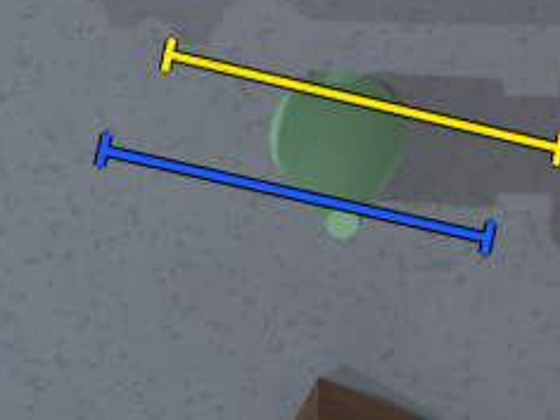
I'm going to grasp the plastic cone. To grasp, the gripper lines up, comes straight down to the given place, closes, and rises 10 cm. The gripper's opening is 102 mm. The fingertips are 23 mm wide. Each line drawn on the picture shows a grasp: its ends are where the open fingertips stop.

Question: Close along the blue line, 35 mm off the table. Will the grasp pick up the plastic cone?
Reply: Yes
